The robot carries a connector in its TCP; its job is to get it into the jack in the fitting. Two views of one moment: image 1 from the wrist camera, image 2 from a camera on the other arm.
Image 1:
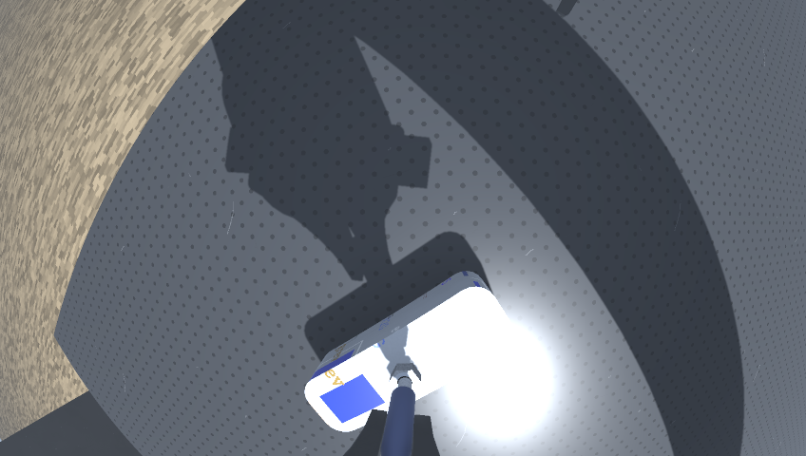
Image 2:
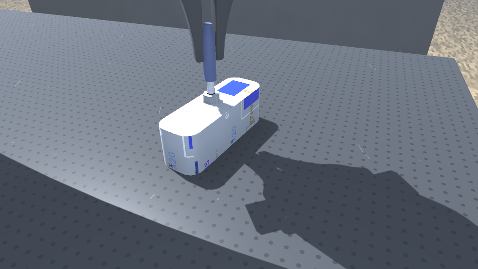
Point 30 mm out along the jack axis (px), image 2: (209,54)

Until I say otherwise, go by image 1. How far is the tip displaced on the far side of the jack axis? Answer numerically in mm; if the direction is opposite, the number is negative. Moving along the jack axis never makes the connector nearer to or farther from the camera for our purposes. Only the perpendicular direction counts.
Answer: -0.2
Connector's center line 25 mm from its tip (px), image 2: (209,60)
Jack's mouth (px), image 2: (211,93)
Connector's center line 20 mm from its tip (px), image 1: (401,409)
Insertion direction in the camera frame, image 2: [0.01, 0.84, 0.54]
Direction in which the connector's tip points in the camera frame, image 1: [0.07, -0.07, 1.00]
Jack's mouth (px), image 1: (404,382)
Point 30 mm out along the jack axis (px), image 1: (399,425)
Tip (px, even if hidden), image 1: (405,382)
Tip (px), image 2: (211,93)

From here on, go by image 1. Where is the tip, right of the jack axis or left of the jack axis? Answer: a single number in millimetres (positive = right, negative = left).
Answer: +0.2
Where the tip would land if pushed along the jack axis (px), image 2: (211,93)
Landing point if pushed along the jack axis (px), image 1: (405,382)
